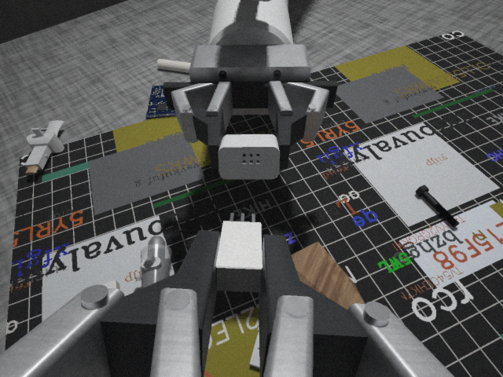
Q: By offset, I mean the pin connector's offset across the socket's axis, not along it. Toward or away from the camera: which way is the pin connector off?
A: Toward the camera
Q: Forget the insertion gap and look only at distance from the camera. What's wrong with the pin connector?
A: Too close to the camera.
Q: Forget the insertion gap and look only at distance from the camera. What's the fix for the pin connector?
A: Move it away from the camera.
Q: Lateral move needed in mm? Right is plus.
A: 2.1 mm
